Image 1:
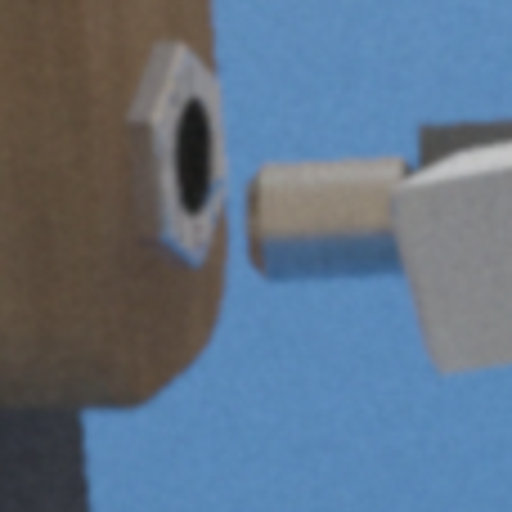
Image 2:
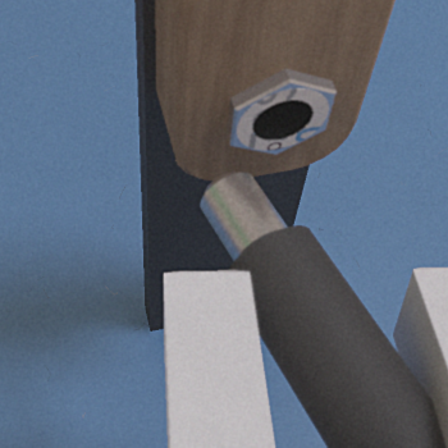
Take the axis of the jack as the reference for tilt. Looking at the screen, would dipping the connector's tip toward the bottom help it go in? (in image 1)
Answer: No
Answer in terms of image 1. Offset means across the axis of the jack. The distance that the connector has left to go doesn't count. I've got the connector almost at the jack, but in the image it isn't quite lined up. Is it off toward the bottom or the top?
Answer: bottom
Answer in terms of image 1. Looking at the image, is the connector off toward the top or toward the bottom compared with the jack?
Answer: It's off toward the bottom of the image.
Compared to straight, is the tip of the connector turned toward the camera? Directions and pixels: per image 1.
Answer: Yes
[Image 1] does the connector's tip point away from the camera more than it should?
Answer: no
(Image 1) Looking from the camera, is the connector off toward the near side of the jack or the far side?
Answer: Near side
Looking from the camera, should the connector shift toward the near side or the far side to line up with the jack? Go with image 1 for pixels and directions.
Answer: Far side
